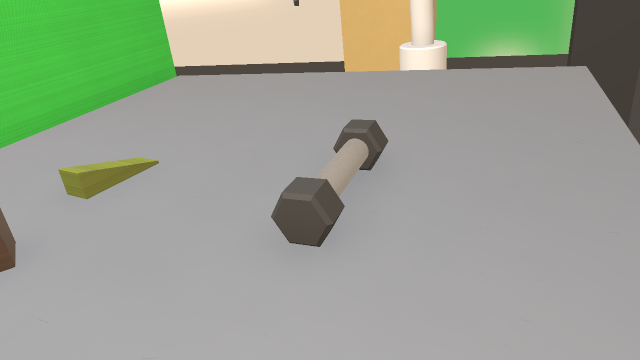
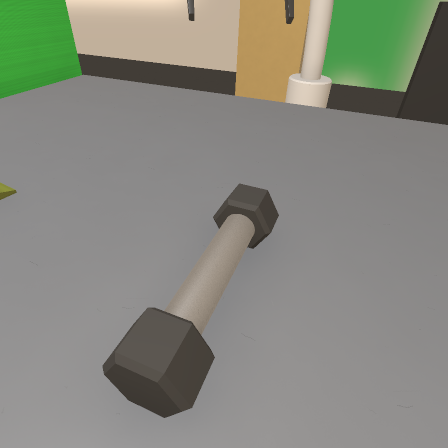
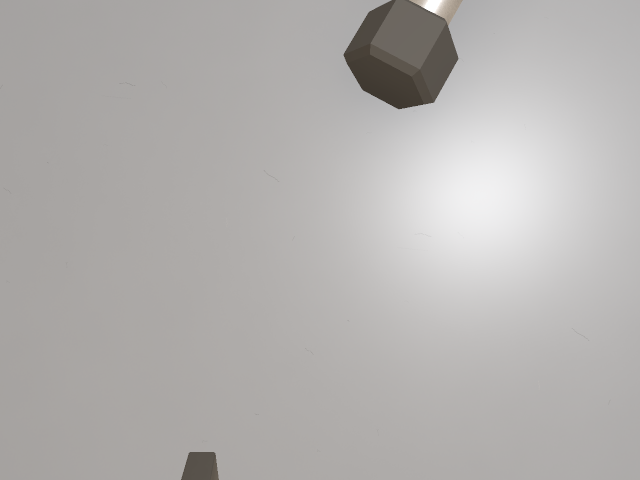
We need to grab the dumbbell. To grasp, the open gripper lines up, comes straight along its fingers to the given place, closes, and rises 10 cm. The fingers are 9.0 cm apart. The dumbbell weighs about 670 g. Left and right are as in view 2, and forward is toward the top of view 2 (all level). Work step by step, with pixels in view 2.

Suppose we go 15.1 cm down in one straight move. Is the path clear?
Path of the gripper's tip: (241, 18) to (233, 163)
Height above the table: 14.2 cm to -0.9 cm
After 13.9 cm, a finger hits the table at (268, 154).
Answer: No
